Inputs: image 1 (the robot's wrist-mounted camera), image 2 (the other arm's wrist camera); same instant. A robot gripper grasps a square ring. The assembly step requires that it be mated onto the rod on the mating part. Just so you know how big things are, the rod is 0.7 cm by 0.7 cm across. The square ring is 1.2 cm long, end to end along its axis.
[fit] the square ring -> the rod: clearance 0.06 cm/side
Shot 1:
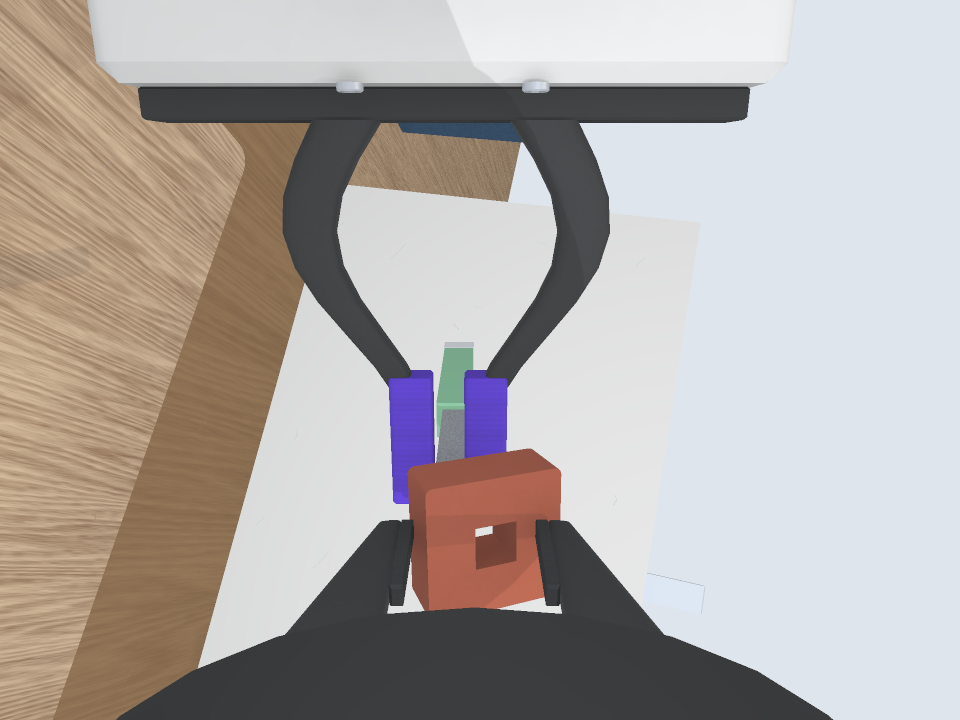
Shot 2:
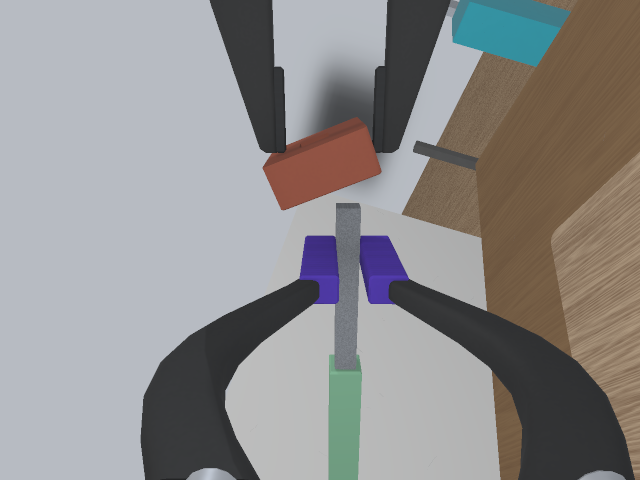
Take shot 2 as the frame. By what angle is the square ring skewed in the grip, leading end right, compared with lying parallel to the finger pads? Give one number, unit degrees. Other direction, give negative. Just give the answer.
21
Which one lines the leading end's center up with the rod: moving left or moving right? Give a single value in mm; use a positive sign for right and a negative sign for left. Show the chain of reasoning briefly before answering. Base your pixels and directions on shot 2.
Leading end at (329, 180), rod at (348, 205)
Gap along the axis ≈ 8.4 mm
Pushed straight on, it lands at (329, 209)
Its miss has a component of 18.7 px left
Scale that way ≈ 3.47 px/mm
Offset = 18.7 / 3.47 = 5.4 mm
So: 5.4
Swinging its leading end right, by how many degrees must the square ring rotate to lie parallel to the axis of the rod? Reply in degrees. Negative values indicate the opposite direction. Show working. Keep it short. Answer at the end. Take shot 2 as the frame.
Leading end at (329, 180)
10 mm back along its center line: (316, 145)
If it were straight, that would be at (329, 142)
The difference has a component of 13.4 px left
At about 3.74 px/mm, that's 13.4 / 3.74 = 3.6 mm
Its tail end leans asin(3.6 / 10) = 21° that way, so its leading end points right
So: -21
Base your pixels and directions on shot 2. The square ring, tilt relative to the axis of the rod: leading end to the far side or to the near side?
far side
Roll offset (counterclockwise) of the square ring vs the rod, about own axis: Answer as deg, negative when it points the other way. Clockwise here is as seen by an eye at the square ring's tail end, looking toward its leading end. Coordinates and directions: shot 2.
0
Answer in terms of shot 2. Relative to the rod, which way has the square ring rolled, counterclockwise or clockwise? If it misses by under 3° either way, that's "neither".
neither
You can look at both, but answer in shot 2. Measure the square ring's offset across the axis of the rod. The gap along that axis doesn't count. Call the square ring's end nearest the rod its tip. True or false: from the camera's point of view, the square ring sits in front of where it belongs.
True
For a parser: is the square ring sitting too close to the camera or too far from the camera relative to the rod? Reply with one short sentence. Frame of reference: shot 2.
It is too close to the camera.
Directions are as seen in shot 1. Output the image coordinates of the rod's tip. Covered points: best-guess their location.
(447, 518)
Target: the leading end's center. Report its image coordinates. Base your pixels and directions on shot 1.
(473, 518)
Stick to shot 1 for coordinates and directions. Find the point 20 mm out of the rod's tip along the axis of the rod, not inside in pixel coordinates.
(443, 575)
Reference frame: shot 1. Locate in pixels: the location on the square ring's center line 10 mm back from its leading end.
(492, 541)
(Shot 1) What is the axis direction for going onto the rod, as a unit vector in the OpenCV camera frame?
[0.00, -0.31, 0.95]
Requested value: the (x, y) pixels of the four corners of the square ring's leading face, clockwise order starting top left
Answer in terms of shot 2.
(288, 185), (369, 154), (383, 173), (281, 212)
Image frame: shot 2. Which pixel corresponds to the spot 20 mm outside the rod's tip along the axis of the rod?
(349, 135)
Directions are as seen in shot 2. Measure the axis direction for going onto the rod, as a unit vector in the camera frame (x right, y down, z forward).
[0.00, 0.95, 0.31]
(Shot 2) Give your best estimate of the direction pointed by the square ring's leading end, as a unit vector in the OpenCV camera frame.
[0.36, 0.86, 0.35]
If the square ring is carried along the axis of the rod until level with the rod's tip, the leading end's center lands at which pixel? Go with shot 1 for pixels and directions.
(473, 498)
